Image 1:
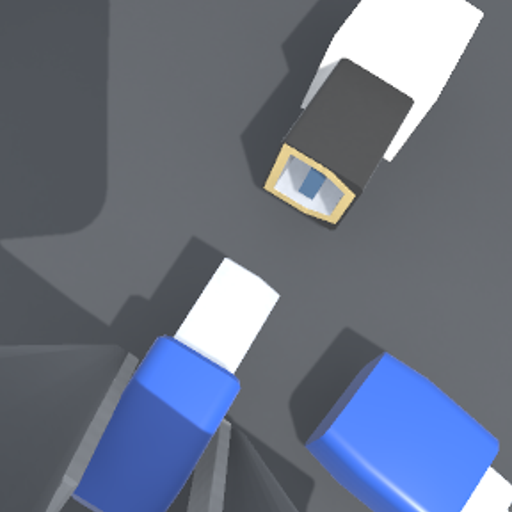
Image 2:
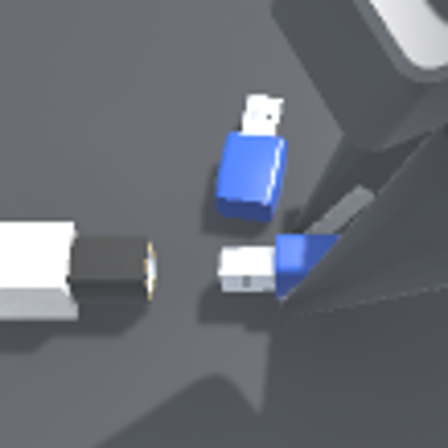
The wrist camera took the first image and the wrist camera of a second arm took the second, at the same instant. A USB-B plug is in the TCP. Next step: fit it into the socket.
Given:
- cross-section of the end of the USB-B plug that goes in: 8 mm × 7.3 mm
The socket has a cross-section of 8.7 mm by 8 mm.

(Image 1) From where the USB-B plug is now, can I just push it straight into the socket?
Yes. It's lined up and straight, so guide it straight in.
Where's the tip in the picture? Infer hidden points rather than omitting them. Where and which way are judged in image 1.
[247, 286]
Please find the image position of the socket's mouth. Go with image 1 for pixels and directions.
[309, 188]
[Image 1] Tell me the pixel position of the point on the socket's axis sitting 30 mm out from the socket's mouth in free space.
[184, 389]
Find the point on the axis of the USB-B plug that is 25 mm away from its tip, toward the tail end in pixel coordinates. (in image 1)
[132, 474]
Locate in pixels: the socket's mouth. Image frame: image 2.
[150, 269]
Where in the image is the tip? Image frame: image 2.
[221, 268]
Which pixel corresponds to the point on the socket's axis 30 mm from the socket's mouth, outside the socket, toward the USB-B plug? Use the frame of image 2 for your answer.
[285, 267]
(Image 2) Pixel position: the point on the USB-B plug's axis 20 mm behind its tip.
[311, 267]
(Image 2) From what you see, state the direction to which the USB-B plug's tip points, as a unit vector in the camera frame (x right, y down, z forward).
[-1.00, 0.02, 0.01]
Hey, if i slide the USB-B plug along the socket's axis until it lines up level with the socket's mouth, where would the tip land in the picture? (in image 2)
[150, 269]
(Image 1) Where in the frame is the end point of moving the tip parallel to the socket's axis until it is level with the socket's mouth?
[309, 188]
